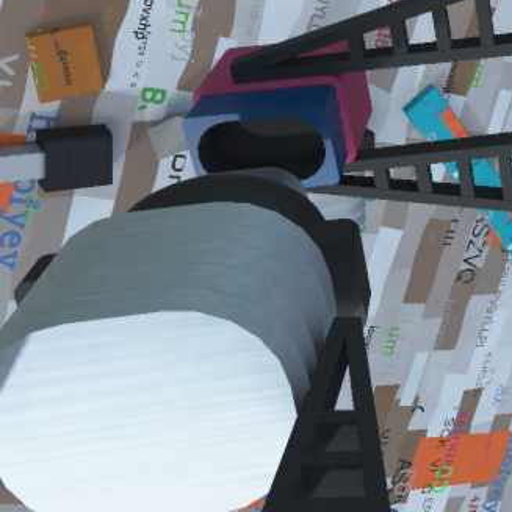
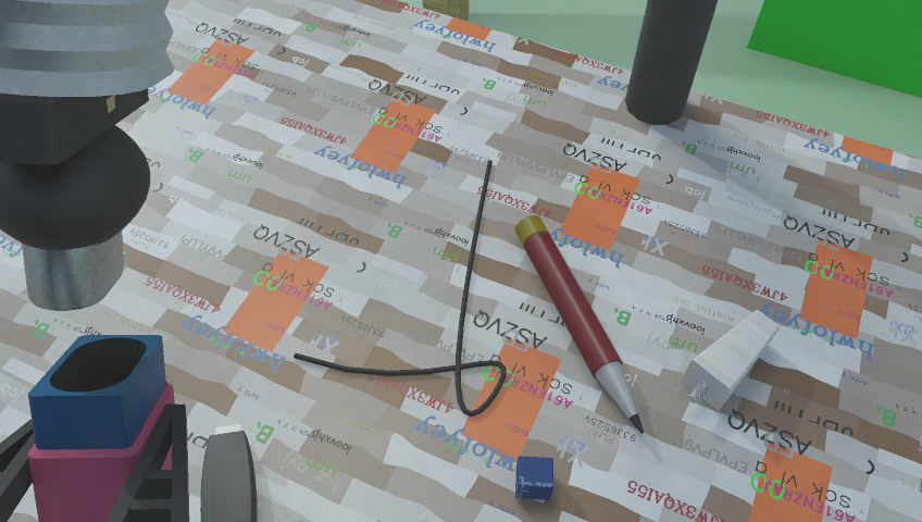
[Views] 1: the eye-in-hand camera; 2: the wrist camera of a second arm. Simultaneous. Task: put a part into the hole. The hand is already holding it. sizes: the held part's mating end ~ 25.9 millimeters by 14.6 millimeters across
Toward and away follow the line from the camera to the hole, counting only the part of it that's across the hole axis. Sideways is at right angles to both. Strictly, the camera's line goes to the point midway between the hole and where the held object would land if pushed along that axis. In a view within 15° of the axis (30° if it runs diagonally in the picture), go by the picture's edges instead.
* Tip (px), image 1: (243, 201)
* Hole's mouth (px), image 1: (261, 151)
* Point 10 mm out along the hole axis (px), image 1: (250, 172)
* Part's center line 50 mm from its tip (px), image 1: (187, 324)
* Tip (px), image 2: (78, 284)
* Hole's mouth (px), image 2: (100, 362)
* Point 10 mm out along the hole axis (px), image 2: (95, 320)
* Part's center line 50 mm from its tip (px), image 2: (58, 41)
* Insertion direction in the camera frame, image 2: [-0.04, 0.95, 0.31]
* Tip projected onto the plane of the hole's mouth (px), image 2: (87, 362)
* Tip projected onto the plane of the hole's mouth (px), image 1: (264, 162)
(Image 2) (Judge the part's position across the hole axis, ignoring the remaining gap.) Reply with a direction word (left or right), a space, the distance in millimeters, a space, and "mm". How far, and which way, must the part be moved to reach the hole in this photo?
right 2 mm
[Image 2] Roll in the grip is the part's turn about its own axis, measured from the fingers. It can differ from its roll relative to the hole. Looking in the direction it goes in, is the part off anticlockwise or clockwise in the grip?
anticlockwise
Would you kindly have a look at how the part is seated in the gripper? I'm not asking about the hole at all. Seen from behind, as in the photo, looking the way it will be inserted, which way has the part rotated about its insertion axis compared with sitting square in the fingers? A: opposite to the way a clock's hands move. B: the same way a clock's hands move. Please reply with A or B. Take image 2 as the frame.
A
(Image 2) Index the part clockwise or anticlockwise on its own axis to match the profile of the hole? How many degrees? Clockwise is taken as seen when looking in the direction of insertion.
Anticlockwise, 1°
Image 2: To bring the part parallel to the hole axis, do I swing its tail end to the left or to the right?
Left
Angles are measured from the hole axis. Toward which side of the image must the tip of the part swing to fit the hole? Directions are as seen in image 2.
Right
